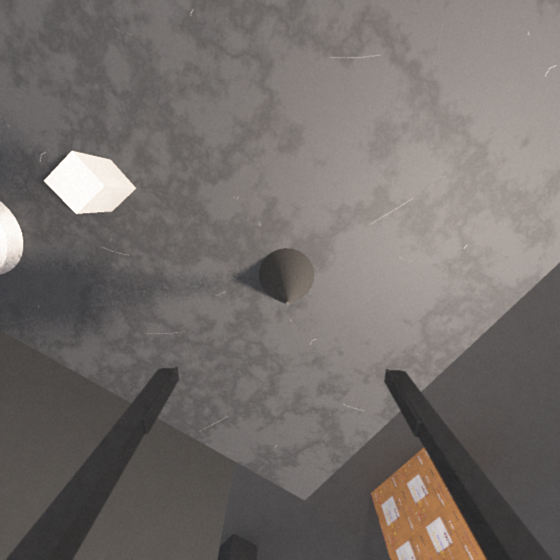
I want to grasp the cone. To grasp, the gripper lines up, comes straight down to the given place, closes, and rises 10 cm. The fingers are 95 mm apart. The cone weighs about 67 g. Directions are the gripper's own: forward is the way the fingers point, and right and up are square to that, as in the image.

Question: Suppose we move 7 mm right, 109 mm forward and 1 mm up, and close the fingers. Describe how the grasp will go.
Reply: It's held firmly, and lifts cleanly.

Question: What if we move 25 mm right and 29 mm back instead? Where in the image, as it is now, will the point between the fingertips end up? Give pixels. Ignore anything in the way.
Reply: (352, 425)

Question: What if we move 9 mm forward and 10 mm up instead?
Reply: (281, 344)

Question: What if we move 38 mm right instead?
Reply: (364, 375)

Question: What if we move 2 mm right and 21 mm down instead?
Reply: (285, 412)

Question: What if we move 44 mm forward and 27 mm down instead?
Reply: (281, 368)

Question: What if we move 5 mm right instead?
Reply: (291, 374)

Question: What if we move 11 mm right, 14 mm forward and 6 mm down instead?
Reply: (303, 368)

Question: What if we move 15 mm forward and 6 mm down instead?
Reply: (281, 366)
